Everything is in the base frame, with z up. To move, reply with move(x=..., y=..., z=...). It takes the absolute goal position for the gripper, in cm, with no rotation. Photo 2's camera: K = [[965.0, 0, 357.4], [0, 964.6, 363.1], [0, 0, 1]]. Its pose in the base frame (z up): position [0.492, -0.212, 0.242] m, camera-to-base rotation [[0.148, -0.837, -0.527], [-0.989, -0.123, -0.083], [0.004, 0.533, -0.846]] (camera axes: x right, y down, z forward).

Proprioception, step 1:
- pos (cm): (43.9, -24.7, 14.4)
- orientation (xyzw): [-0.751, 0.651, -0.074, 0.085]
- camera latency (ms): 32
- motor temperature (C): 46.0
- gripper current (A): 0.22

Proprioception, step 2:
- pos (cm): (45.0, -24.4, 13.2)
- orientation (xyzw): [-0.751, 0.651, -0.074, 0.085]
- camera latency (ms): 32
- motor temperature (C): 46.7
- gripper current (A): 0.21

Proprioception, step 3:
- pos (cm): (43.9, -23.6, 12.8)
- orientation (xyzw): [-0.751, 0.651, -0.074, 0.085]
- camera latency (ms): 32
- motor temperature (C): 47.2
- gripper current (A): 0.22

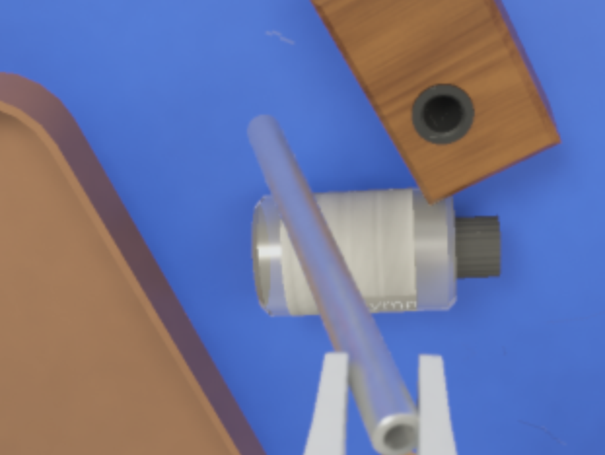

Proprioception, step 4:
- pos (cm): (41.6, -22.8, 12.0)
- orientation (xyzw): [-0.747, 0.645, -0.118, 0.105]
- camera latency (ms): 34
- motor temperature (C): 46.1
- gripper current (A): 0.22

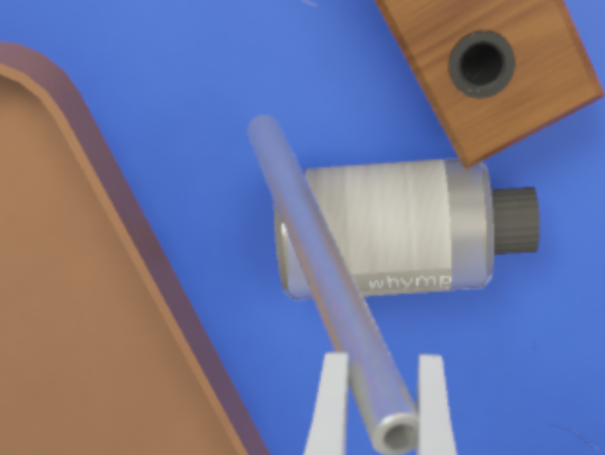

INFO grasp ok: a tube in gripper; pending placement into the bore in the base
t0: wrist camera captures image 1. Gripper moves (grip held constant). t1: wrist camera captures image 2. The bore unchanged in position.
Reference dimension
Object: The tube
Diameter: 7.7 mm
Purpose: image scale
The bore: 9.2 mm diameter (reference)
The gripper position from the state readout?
(41.6, -22.8, 12.0)
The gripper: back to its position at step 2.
move(x=45.0, y=-24.4, z=13.2)
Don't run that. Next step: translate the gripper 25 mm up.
move(x=41.6, y=-22.8, z=14.5)
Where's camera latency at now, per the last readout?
34 ms
